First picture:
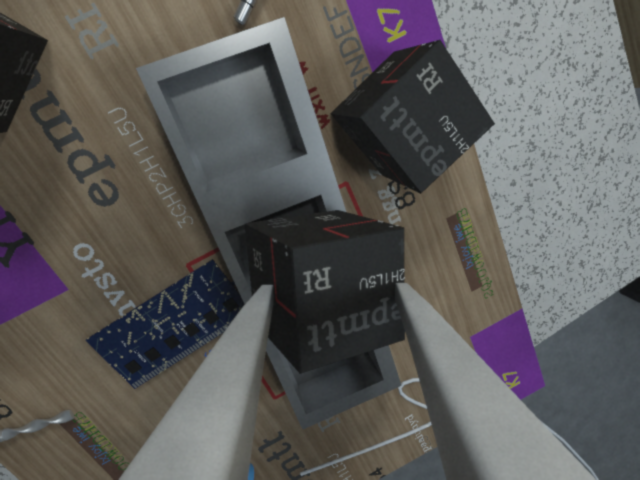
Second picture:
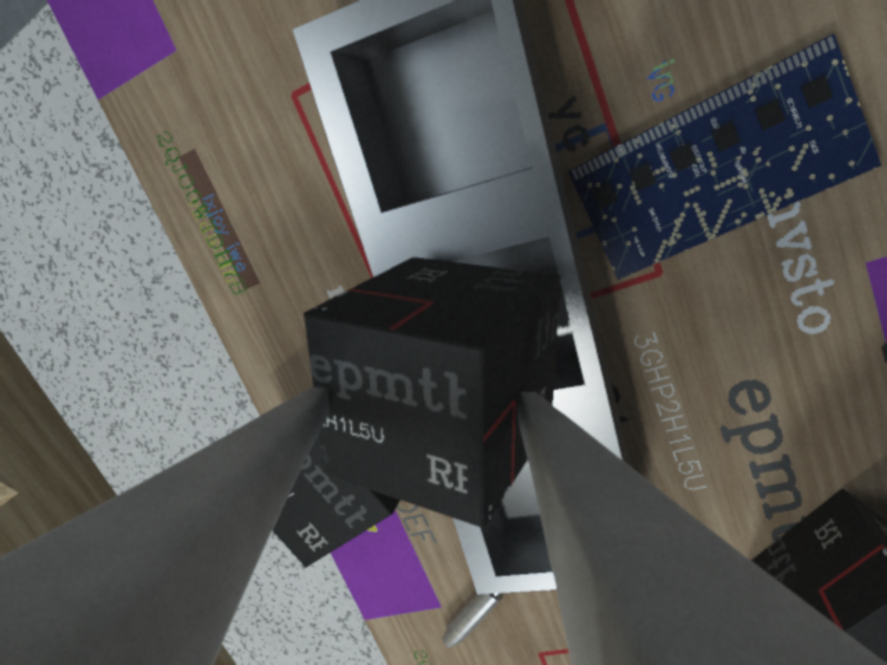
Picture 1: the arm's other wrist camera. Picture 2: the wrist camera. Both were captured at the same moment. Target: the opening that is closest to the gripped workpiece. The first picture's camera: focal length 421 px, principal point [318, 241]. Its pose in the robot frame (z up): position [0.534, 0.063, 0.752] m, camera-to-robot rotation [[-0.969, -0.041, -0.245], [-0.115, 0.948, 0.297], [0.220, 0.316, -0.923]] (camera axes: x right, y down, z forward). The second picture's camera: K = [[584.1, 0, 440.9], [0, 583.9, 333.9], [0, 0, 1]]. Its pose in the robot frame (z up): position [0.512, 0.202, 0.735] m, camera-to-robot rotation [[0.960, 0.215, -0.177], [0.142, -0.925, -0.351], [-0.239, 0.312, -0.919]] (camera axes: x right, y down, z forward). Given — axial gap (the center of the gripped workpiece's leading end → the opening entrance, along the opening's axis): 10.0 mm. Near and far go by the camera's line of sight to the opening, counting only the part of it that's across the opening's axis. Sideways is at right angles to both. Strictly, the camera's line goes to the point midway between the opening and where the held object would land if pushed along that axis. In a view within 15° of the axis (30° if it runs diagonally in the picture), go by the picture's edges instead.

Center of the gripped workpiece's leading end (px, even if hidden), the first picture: [296, 264]
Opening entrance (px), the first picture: [290, 257]
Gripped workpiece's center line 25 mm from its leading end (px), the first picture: [319, 278]
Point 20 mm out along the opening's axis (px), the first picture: [297, 272]
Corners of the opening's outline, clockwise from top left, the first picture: [224, 232], [321, 194], [350, 280], [262, 316]
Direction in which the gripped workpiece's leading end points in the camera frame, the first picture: [-0.45, -0.19, 0.87]
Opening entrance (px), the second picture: [492, 329]
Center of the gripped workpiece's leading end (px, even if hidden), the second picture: [483, 338]
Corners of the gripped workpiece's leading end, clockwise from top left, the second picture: [415, 258], [559, 276], [551, 419], [421, 388]
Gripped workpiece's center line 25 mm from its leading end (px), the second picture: [446, 371]
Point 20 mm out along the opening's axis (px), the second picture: [481, 349]
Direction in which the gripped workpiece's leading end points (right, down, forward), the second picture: [0.47, -0.37, 0.80]
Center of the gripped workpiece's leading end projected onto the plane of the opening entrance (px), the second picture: [488, 328]
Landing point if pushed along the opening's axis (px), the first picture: [293, 257]

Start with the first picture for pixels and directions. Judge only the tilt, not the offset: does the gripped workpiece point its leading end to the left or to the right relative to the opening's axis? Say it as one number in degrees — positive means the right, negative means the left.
-15

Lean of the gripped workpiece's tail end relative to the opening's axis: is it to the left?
No

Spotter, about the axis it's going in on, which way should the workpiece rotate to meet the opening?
Counterclockwise

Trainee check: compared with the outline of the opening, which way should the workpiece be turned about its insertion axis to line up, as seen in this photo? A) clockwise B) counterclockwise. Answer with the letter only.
B
